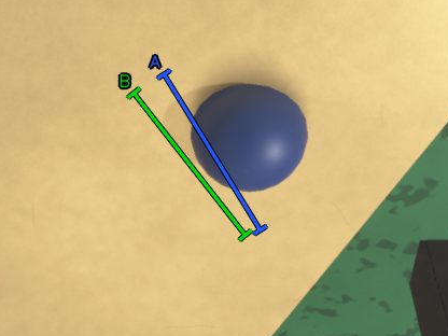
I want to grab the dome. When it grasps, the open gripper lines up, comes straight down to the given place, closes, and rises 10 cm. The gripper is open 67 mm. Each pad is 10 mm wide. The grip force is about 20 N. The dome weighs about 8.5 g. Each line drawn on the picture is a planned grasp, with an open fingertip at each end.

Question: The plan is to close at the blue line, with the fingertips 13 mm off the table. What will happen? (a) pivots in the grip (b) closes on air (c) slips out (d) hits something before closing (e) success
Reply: c
